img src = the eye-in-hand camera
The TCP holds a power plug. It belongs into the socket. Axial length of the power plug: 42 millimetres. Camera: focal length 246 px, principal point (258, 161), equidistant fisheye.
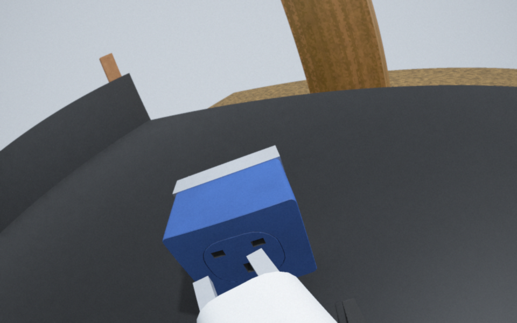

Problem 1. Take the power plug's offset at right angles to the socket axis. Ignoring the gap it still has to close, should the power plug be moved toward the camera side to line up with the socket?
No
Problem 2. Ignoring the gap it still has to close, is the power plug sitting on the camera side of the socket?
Yes
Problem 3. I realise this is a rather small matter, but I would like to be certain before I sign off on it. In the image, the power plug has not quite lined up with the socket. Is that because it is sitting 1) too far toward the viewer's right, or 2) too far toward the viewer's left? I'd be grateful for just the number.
2
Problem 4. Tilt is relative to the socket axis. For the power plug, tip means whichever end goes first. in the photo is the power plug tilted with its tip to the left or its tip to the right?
left
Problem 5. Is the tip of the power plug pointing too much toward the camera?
No
